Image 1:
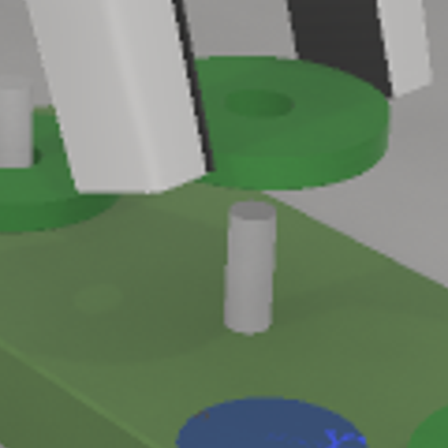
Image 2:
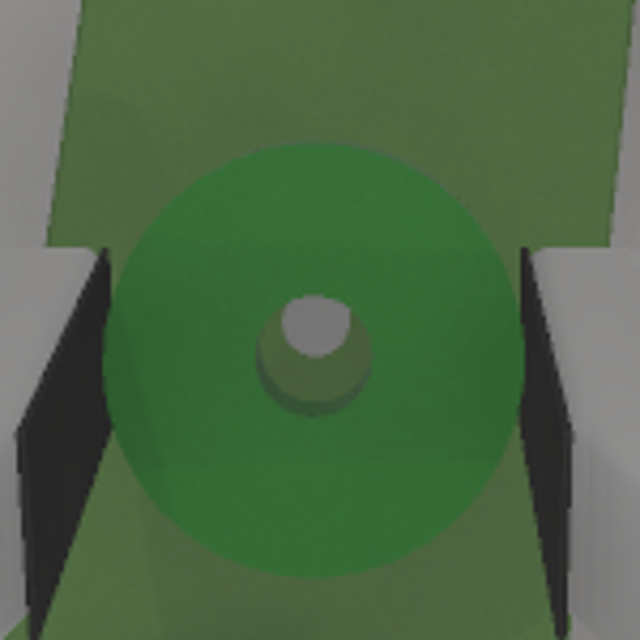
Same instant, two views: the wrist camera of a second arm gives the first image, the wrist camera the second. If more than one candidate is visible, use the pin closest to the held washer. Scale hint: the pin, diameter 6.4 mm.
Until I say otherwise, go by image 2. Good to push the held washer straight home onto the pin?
Yes. It's lined up and straight, so push it straight on.
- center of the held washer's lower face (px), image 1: (256, 136)
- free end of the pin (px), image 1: (253, 210)
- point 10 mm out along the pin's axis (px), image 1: (257, 142)
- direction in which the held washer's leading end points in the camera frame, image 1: [-0.06, 0.93, 0.37]
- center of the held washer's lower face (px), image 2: (316, 343)
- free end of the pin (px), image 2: (315, 321)
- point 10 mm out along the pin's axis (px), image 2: (309, 345)
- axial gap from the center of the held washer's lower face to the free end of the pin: 11 mm
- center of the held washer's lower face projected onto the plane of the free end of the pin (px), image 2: (322, 317)
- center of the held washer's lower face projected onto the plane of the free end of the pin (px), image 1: (252, 213)
